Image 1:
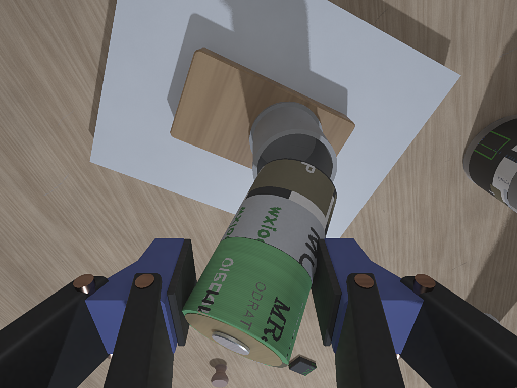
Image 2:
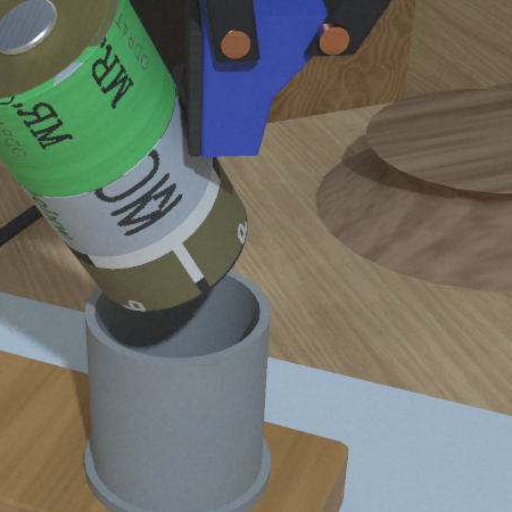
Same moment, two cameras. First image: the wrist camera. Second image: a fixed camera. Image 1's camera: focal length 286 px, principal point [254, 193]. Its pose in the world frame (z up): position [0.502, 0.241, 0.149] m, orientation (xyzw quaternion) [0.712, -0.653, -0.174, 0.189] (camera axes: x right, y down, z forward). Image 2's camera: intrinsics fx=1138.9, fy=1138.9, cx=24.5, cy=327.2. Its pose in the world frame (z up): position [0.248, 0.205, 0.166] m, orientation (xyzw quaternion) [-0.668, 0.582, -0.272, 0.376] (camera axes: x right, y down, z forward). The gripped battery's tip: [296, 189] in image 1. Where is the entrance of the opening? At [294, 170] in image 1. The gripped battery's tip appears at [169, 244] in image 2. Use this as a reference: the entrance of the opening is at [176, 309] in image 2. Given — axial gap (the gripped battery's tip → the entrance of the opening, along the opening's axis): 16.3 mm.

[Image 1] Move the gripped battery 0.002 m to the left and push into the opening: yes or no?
No. That move goes the wrong way. Tilt the gripped battery's rear end 27° to the right and 12° nearer to the camera, pivoting on its tip. Shift the gripped battery 0.002 m to the right. Then guide it straight in.
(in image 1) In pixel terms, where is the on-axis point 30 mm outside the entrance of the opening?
[304, 205]
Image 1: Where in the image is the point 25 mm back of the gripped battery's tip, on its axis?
[275, 238]
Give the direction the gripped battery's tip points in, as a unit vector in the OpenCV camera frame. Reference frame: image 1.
[0.38, -0.70, 0.60]
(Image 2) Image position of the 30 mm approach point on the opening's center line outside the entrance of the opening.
[176, 181]
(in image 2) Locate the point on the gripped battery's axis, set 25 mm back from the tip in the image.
[118, 166]
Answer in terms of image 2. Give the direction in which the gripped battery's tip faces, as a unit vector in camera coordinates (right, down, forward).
[0.47, 0.53, 0.71]
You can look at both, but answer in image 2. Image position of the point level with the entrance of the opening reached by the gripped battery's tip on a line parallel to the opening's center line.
[170, 311]
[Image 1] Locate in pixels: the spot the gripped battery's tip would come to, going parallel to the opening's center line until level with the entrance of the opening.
[291, 172]
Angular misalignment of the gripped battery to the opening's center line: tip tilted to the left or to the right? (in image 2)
Right
